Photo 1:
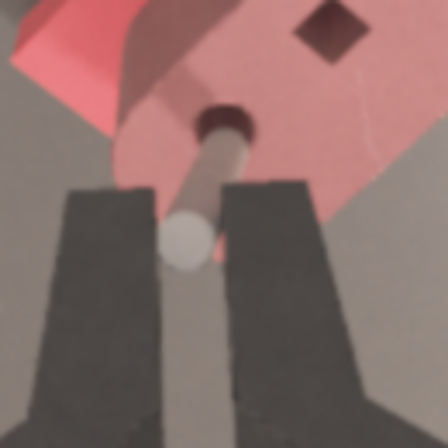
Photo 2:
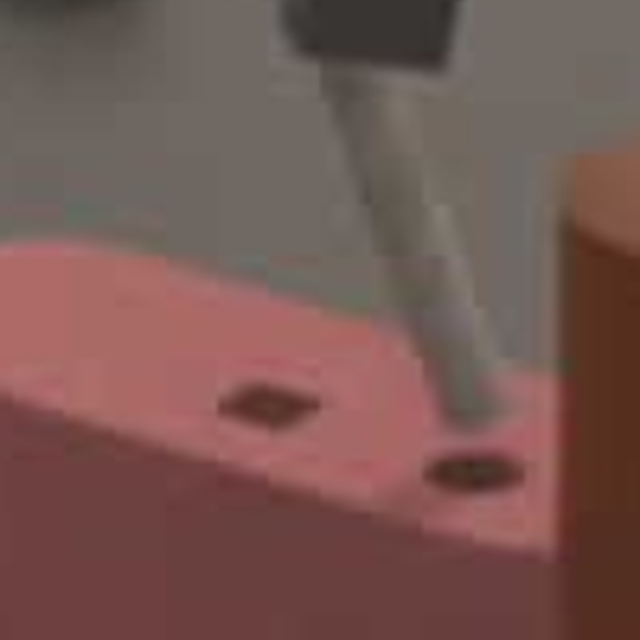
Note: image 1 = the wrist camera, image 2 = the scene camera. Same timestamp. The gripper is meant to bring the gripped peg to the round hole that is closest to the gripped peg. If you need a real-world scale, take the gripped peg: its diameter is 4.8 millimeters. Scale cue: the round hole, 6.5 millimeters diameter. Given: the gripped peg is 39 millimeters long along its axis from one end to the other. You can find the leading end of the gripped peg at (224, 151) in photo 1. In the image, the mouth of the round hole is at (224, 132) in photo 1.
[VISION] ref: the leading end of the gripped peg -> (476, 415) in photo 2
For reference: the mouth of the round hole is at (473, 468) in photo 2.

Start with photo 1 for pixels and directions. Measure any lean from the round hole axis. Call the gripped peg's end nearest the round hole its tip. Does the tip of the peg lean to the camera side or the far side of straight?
It leans to the far side, by 21°.

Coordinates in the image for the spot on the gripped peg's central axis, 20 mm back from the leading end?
(207, 191)

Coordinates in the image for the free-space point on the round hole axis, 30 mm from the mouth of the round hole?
(227, 304)

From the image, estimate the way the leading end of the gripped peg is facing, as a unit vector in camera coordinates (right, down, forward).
[0.03, -0.14, 0.99]

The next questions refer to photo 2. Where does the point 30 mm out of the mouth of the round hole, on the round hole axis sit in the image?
(494, 47)

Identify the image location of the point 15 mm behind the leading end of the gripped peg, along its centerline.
(410, 231)

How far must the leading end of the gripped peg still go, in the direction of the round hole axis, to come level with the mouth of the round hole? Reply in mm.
4 mm

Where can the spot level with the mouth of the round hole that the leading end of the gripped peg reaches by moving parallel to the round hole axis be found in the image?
(473, 468)

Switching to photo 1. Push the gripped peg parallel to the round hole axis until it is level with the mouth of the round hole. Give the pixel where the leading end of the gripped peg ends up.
(224, 132)

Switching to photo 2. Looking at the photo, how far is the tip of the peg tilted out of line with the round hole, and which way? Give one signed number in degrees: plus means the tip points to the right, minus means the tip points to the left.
19°

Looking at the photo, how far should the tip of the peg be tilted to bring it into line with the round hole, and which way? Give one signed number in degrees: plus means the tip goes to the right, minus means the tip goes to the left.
-19°
